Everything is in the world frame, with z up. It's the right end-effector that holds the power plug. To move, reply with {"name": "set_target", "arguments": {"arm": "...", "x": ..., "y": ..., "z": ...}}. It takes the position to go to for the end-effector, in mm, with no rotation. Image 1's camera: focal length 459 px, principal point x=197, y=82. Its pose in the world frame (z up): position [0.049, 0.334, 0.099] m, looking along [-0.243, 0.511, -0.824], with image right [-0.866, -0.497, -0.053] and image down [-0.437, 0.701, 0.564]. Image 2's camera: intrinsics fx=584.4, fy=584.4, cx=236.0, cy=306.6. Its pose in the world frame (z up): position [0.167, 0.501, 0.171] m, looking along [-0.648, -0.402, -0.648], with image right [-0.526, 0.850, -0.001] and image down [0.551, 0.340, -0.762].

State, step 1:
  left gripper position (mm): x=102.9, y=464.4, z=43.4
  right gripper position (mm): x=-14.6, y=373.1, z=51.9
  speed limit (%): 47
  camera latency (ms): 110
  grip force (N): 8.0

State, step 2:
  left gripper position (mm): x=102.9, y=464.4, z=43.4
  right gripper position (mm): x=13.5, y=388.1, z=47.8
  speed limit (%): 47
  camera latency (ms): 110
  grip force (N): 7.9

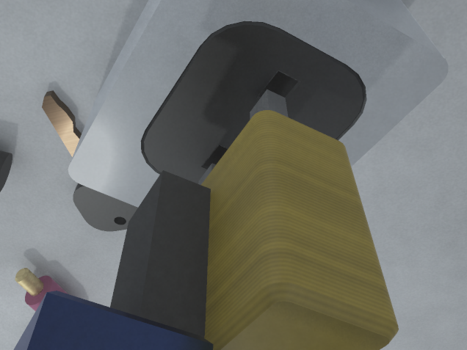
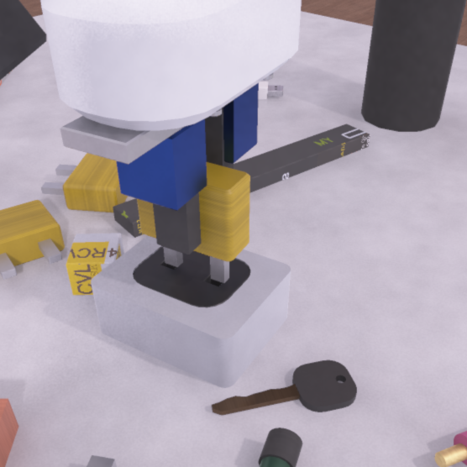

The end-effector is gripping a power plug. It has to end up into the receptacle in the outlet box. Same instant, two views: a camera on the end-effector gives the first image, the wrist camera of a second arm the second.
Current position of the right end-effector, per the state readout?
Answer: x=13.5, y=388.1, z=47.8
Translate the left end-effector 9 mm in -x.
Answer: {"name": "set_target", "arguments": {"arm": "left", "x": 93.9, "y": 464.4, "z": 43.4}}
